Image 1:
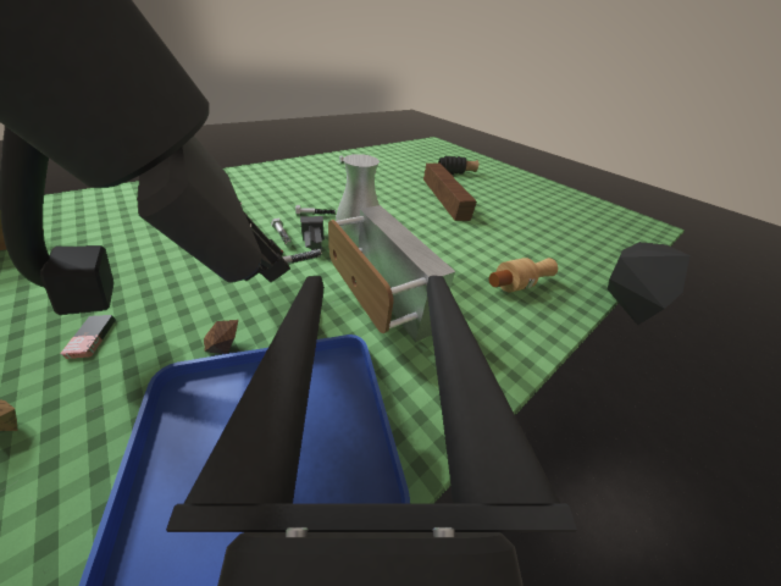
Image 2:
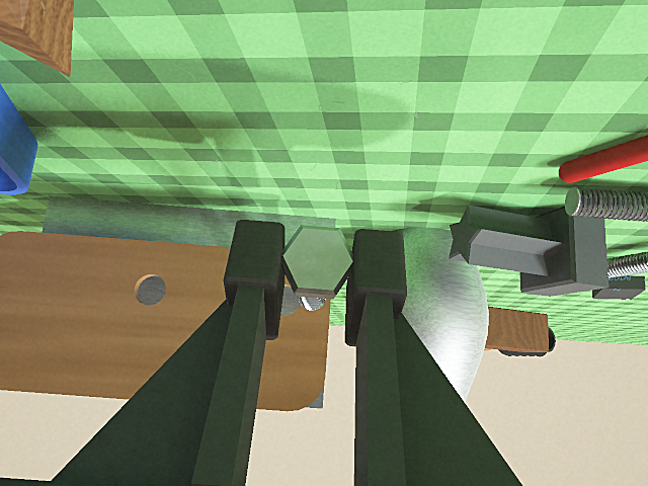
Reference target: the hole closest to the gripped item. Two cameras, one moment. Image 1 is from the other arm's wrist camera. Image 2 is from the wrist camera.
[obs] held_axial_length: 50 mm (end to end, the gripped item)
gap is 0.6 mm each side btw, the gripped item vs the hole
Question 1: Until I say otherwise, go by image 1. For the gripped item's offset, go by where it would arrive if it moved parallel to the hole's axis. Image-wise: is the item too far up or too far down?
Too far up

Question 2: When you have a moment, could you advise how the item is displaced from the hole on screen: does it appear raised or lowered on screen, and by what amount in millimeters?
Raised, 4.6 mm

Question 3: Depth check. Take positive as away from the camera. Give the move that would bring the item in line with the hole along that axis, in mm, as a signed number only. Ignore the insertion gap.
-6.5

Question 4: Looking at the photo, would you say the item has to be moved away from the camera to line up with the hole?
No
